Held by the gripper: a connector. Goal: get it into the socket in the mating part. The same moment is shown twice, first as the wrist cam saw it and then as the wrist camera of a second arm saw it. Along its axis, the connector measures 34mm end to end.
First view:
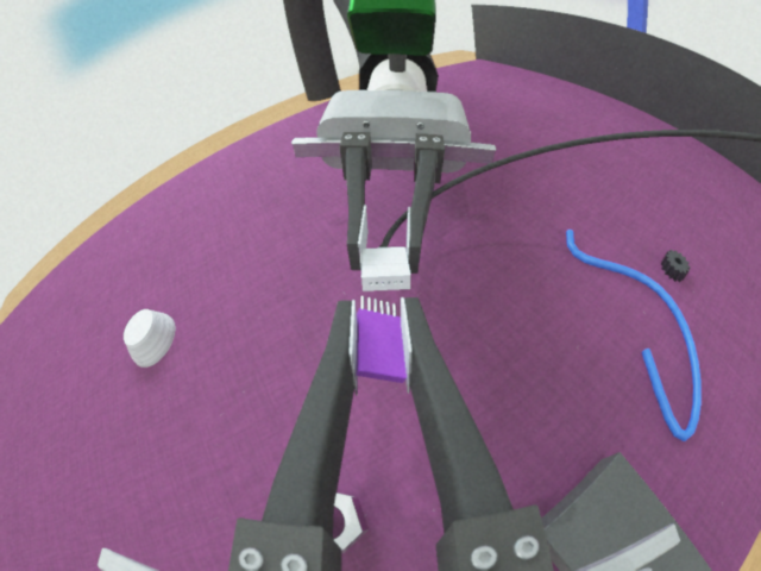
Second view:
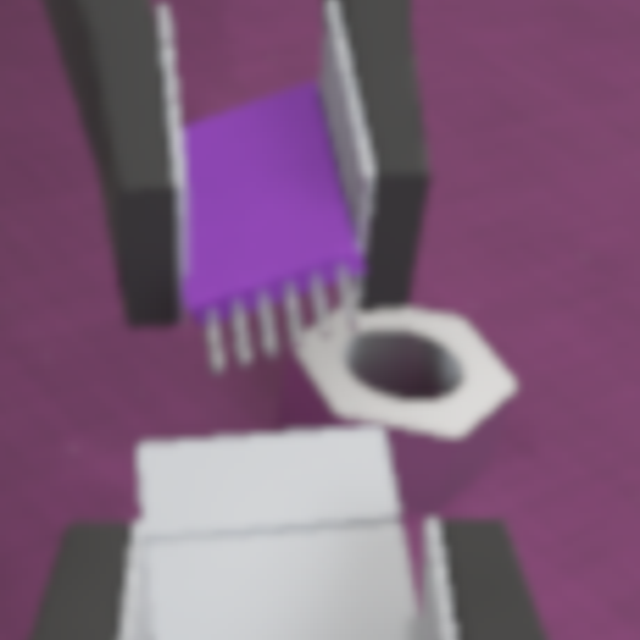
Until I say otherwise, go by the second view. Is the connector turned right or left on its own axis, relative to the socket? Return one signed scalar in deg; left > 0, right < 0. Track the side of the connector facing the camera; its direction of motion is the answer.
22

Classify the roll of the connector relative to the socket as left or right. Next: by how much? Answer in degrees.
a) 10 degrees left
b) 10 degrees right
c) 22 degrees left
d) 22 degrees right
c

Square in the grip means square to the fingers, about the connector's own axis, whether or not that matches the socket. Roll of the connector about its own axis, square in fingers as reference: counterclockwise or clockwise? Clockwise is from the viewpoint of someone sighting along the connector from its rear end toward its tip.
Clockwise

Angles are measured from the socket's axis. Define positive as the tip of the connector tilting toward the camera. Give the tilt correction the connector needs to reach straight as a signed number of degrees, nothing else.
-6
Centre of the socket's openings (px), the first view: [386, 283]
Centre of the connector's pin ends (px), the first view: [378, 300]
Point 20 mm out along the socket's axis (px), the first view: [388, 314]
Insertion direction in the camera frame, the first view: [-0.01, -0.58, 0.81]
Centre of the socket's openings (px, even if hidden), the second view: [259, 461]
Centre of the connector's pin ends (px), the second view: [285, 348]
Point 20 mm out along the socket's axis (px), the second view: [236, 281]
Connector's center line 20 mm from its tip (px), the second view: [261, 203]
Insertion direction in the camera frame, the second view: [0.13, 0.82, -0.56]
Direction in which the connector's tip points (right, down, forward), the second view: [0.14, 0.76, -0.64]
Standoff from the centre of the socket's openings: 11.7 mm
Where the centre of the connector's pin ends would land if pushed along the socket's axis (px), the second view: [302, 457]
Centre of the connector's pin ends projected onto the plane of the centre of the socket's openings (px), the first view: [377, 283]

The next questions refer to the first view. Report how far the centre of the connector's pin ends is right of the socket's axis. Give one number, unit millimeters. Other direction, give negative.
-3.5

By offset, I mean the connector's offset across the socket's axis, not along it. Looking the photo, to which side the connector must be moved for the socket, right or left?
Right
